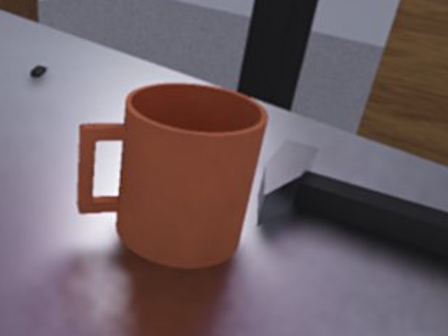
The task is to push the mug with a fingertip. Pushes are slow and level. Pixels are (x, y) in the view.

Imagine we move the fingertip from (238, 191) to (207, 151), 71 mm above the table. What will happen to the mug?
It slides, and turns counterclockwise by about 10° (seen from above).
